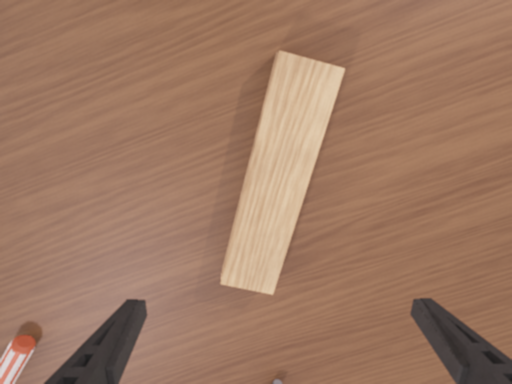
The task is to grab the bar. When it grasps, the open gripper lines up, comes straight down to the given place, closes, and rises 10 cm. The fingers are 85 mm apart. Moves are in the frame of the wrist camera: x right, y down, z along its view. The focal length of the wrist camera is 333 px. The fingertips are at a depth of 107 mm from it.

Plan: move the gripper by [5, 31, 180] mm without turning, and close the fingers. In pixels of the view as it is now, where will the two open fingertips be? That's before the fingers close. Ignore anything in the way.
[221, 270] and [319, 270]

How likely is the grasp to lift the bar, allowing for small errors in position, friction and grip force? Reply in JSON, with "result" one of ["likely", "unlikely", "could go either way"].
{"result": "could go either way"}

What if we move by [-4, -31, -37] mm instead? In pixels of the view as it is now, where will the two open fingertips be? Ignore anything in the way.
[67, 218] and [472, 218]

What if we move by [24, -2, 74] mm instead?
[235, 256] and [391, 256]

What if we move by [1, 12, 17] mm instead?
[165, 324] and [394, 323]
